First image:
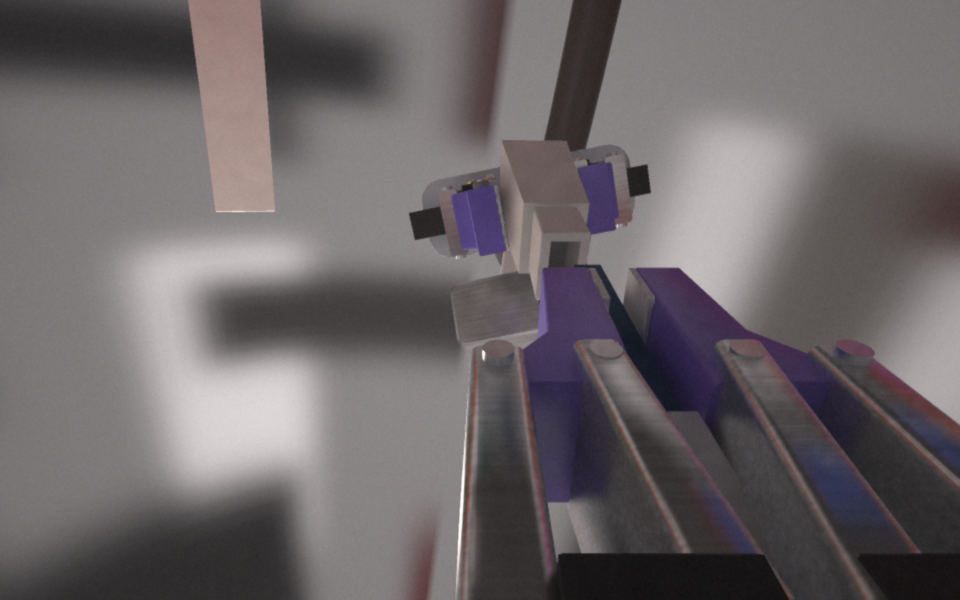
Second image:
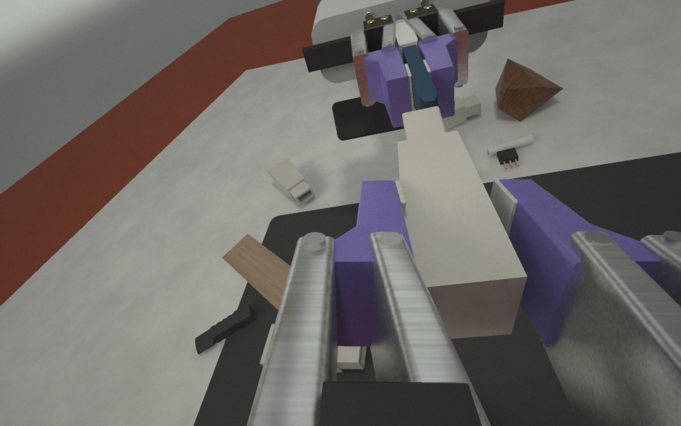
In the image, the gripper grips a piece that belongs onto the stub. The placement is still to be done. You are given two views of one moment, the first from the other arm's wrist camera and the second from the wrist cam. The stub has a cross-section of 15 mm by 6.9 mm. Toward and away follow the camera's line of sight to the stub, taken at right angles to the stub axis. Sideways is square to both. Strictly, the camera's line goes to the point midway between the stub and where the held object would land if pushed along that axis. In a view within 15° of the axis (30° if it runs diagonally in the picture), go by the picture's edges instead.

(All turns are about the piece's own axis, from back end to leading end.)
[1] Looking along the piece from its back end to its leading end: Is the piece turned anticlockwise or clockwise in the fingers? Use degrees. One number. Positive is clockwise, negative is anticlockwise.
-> -13
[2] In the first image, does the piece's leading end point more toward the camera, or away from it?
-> toward
